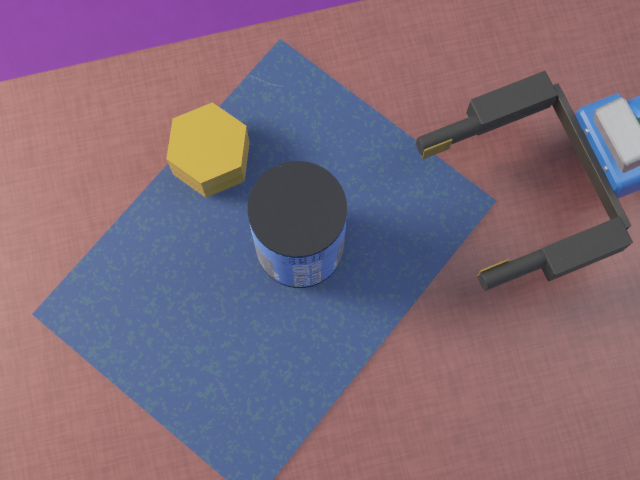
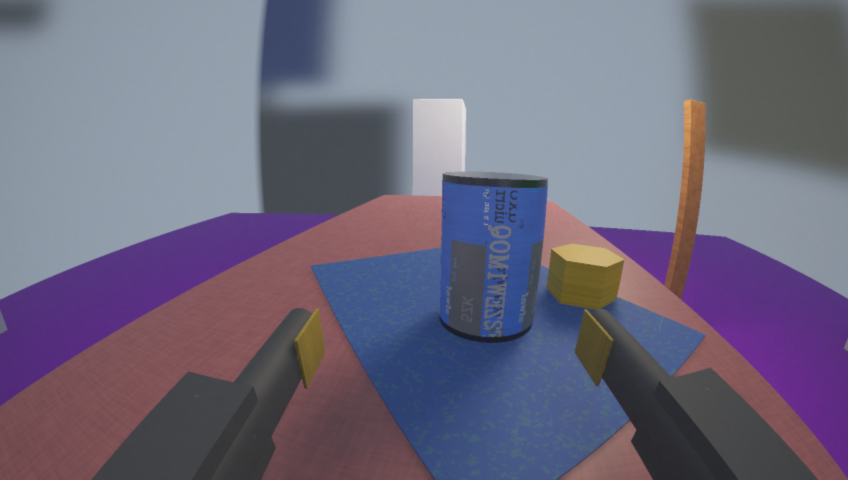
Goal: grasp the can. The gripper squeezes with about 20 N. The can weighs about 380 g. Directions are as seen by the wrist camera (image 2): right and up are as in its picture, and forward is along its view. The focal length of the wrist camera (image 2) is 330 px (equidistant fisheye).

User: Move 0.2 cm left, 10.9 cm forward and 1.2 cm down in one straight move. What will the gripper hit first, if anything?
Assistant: The table

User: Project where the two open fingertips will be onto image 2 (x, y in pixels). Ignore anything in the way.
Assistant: (364, 307) and (509, 308)
